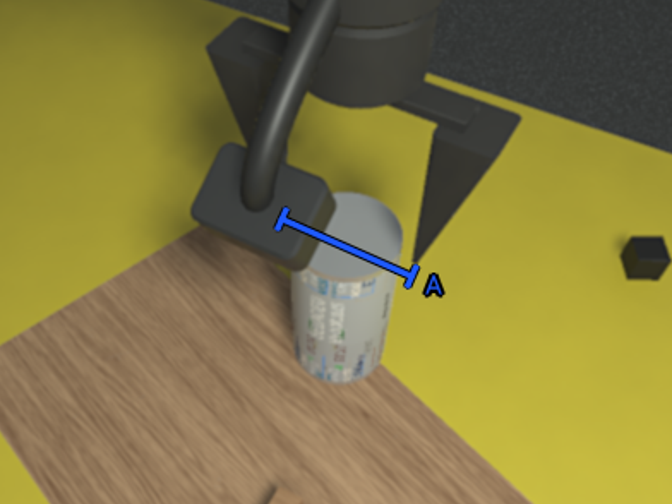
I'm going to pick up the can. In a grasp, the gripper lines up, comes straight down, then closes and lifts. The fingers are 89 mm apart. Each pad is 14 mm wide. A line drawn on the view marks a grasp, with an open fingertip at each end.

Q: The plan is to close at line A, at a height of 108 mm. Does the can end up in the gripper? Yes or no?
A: Yes
